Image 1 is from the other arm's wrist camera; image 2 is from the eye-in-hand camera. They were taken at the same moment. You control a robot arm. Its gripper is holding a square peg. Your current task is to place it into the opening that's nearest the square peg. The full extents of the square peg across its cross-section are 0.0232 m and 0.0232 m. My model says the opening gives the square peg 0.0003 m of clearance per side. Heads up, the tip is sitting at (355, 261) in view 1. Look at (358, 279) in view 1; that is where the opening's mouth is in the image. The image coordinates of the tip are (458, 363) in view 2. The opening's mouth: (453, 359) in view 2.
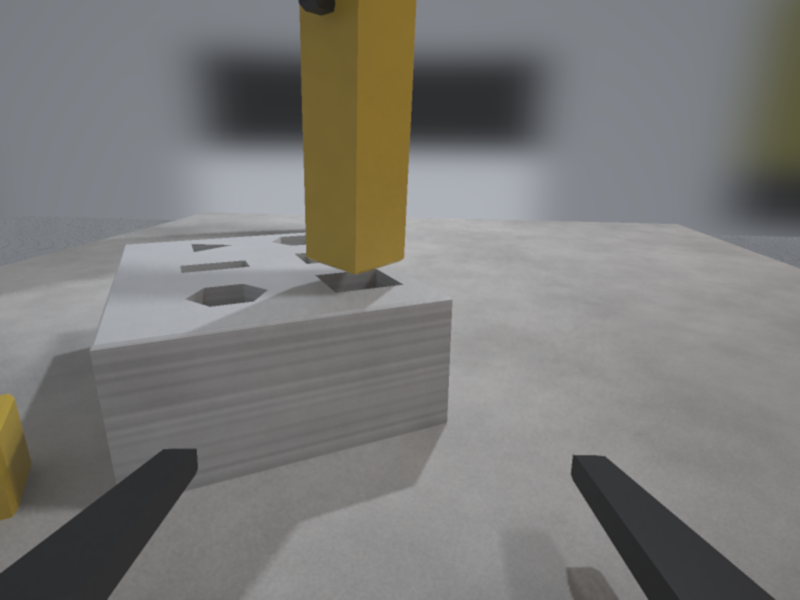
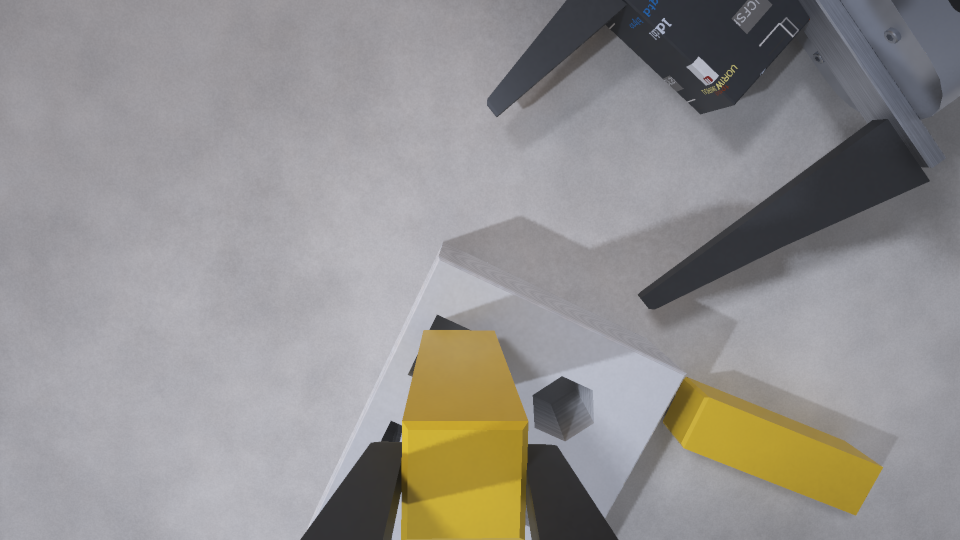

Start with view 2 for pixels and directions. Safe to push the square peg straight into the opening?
No. Tilt the square peg's tail end 4° to the far side, pivoting on its tip. Roll it 24° clockwise, as seen from its tail end. Shift the square peg 1.7 mm left and 0.8 mm to the far side. Then guide it straight in.
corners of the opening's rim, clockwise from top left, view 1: (315, 275), (376, 268), (403, 284), (335, 292)
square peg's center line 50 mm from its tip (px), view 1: (357, 100)
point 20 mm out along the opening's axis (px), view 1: (357, 221)
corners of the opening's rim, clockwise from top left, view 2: (436, 314), (499, 343), (469, 402), (407, 374)
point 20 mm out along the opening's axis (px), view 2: (452, 379)
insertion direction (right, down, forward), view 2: [-0.03, -0.16, 0.99]
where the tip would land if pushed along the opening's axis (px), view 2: (458, 357)
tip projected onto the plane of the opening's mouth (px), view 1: (355, 281)
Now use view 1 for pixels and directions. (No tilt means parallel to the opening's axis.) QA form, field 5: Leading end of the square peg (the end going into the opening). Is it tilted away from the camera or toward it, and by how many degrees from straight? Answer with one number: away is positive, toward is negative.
3°
